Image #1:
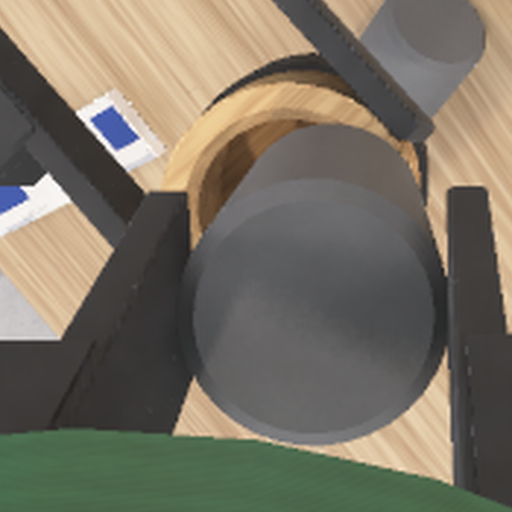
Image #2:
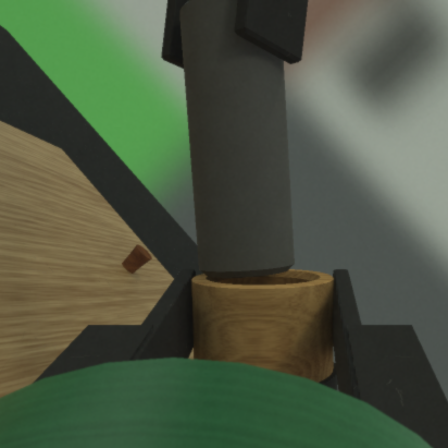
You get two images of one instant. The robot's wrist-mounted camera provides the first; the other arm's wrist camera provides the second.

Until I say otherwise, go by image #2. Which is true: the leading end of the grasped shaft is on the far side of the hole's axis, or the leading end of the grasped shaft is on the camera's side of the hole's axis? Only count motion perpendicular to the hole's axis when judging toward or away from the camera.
far side
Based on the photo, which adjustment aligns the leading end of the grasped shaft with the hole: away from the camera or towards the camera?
towards
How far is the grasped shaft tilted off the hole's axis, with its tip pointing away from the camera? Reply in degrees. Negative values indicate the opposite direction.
-1
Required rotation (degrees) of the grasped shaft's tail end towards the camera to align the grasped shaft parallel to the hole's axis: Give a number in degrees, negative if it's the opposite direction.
1
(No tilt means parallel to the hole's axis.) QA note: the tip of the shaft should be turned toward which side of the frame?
Left
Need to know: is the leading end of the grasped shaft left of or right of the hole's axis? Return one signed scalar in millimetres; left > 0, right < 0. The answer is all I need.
4.8
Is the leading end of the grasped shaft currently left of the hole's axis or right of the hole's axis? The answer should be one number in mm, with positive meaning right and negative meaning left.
-4.8
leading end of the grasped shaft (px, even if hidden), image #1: (332, 212)
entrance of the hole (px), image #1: (289, 212)
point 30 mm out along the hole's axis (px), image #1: (268, 249)
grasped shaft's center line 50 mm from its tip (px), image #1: (322, 269)
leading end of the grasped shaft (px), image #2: (247, 272)
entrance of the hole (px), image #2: (263, 276)
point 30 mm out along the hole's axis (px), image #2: (262, 175)
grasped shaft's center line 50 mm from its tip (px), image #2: (236, 106)
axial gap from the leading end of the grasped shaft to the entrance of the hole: 0.8 mm
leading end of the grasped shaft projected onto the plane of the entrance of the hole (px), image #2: (247, 274)
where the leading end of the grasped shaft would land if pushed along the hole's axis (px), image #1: (332, 211)
